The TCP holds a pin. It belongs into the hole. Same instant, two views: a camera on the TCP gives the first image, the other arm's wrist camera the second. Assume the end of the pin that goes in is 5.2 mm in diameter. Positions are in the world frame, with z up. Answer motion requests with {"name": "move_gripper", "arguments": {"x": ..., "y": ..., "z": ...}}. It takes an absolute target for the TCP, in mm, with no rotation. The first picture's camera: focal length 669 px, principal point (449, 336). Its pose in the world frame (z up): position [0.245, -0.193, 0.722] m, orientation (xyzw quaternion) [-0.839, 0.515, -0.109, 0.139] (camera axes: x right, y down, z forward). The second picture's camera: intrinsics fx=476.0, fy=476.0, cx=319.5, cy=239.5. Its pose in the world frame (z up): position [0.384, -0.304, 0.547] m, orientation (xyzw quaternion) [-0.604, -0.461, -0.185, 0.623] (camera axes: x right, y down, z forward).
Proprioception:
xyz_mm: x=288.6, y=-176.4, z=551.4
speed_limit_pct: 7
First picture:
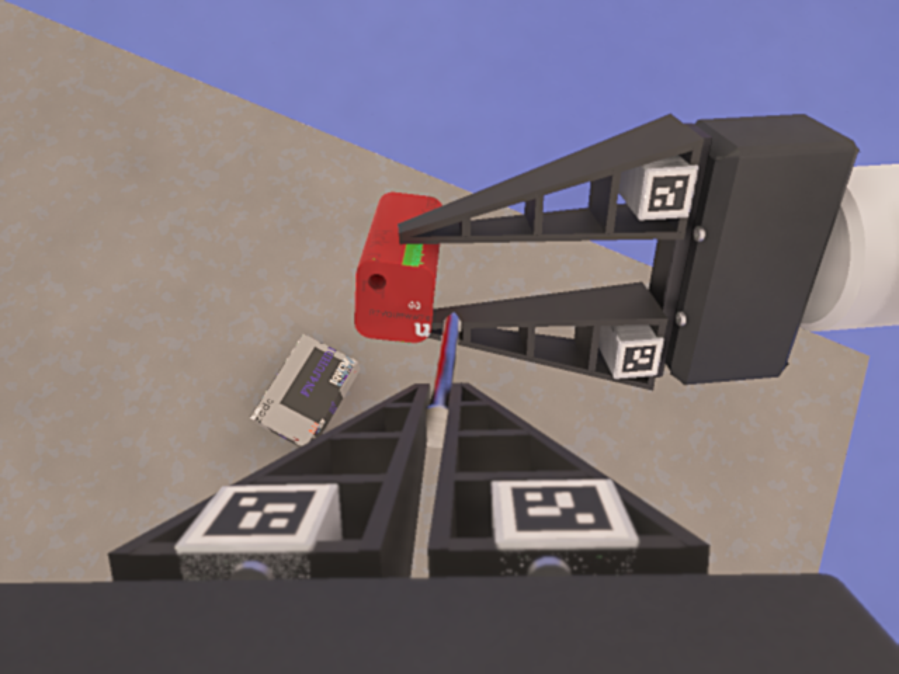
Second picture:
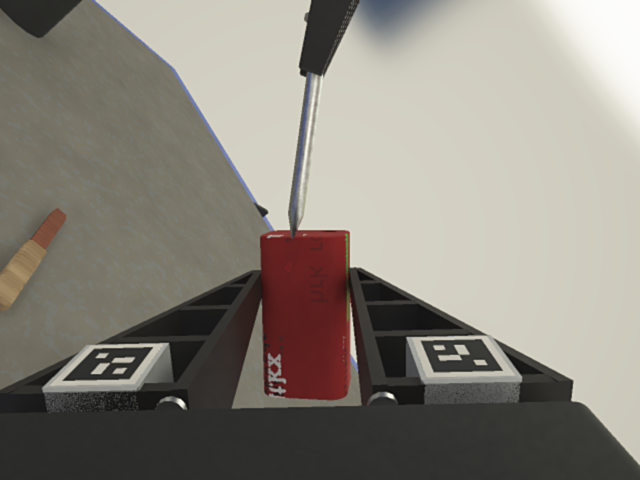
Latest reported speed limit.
7%
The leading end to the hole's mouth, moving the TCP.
{"name": "move_gripper", "arguments": {"x": 284.1, "y": -150.4, "z": 558.9}}
